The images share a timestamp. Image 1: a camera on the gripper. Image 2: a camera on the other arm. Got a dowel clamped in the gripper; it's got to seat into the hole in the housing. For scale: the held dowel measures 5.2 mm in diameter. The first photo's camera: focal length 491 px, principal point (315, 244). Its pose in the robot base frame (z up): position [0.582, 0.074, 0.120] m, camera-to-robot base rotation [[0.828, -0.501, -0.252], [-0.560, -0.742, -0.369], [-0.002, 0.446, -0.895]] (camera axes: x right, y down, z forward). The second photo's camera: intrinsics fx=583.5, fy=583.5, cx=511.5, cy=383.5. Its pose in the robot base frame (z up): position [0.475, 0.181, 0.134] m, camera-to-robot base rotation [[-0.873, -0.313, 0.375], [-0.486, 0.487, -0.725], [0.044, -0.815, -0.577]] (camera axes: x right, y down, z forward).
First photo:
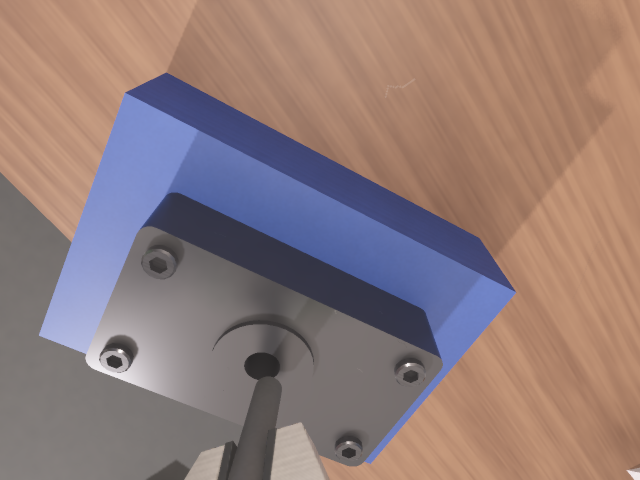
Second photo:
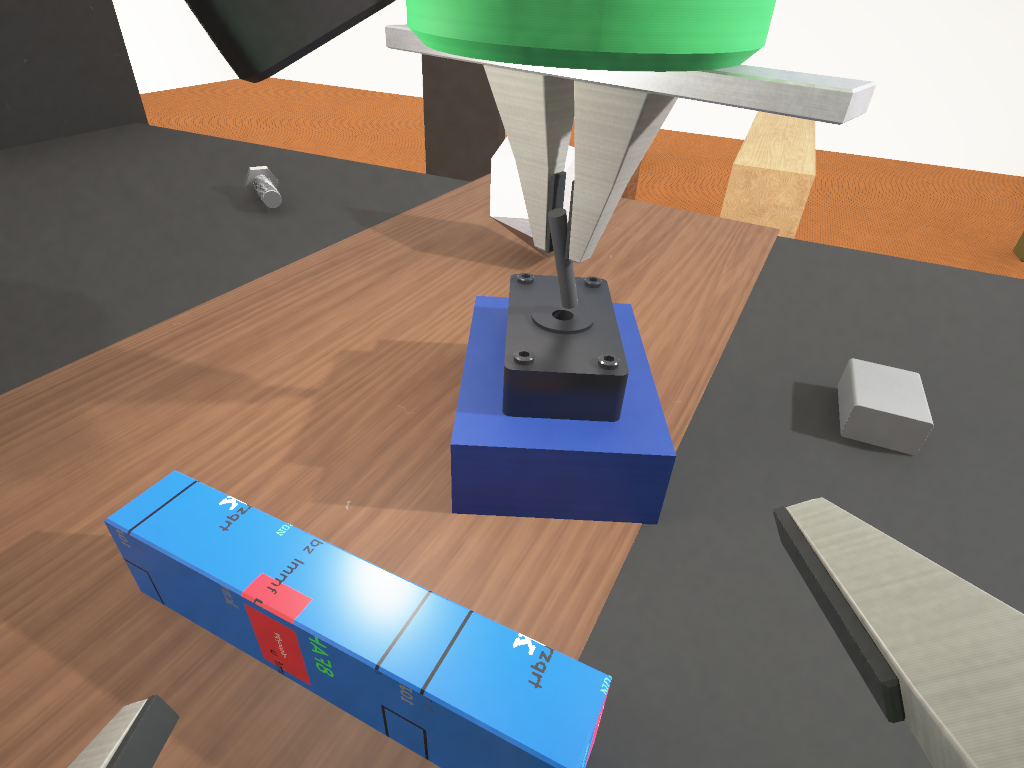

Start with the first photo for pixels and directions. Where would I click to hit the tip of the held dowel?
(268, 389)

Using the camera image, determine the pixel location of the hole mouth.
(262, 366)

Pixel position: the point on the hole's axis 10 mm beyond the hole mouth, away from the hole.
(256, 404)

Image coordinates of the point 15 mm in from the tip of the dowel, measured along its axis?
(257, 434)

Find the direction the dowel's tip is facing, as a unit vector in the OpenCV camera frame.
[0.02, -0.20, 0.98]

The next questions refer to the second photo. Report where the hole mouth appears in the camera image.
(562, 315)

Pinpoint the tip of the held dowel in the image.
(570, 303)

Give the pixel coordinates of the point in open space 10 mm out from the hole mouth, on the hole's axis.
(565, 286)

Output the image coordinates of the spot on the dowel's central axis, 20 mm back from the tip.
(562, 249)

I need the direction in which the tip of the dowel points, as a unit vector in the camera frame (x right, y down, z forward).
[0.18, 0.72, 0.67]

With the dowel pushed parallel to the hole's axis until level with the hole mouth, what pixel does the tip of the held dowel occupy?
(569, 311)

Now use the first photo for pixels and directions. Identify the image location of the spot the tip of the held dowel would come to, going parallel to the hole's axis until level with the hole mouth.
(269, 379)

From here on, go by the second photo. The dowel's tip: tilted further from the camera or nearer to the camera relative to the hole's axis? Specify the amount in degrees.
10° further

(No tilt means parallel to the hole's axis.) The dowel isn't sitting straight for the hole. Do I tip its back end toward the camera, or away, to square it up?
Away

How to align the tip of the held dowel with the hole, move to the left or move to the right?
left

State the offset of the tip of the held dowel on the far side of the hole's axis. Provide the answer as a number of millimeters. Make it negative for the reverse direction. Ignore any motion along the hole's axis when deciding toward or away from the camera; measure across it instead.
2.9

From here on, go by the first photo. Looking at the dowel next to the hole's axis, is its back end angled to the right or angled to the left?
left

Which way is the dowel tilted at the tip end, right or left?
Right
